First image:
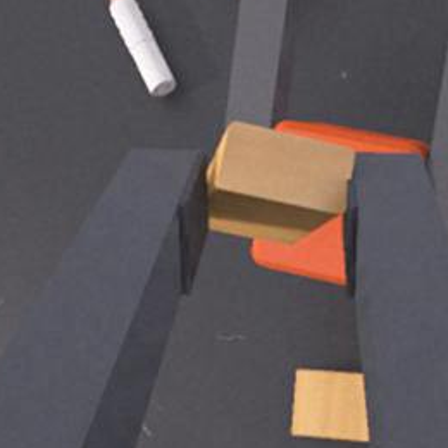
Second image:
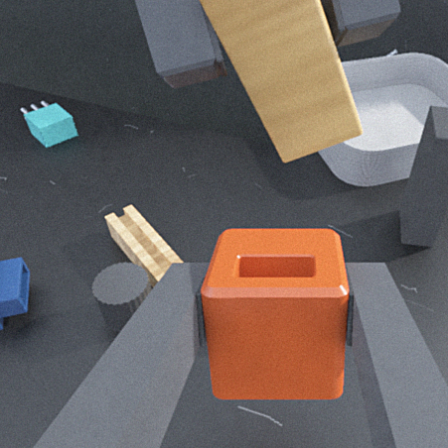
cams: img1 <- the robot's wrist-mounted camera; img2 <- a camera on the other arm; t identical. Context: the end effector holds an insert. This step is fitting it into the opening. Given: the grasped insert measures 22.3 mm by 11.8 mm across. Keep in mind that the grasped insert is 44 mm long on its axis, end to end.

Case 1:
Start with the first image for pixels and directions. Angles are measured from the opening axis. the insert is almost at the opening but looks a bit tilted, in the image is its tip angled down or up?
its tip is angled down.

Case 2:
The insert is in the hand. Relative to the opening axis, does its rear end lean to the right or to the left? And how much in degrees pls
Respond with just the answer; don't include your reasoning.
24.5° right

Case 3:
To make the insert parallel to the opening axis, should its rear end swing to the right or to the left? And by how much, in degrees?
24.5° left

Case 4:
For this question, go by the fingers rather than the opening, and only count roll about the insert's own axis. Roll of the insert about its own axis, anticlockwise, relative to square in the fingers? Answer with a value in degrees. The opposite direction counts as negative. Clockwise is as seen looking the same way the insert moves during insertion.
-9.3

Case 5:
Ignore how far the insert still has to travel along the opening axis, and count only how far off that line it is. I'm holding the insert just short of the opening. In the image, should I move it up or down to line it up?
up

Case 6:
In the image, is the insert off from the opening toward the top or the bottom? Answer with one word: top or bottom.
bottom

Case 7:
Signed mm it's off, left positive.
13.5 mm

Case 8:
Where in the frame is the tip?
(249, 209)

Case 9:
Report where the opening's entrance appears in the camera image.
(339, 183)

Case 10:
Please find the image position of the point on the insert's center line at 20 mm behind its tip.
(264, 193)

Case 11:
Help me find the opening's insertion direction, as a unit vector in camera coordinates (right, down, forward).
[0.21, 0.03, 0.98]

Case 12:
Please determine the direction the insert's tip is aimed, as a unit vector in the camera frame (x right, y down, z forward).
[-0.22, 0.29, 0.93]

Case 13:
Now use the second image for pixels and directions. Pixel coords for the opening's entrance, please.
(275, 265)

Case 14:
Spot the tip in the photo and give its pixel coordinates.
(320, 136)

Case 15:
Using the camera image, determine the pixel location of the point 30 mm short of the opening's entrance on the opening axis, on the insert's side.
(272, 167)

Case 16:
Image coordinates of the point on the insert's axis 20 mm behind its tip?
(292, 70)

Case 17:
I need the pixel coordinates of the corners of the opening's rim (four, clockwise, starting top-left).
(238, 255), (313, 255), (314, 276), (233, 276)

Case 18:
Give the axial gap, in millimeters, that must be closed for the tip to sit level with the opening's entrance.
36.6 mm

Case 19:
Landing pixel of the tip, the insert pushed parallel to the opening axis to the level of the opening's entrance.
(317, 255)

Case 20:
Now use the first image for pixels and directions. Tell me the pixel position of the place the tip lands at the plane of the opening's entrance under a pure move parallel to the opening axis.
(289, 196)
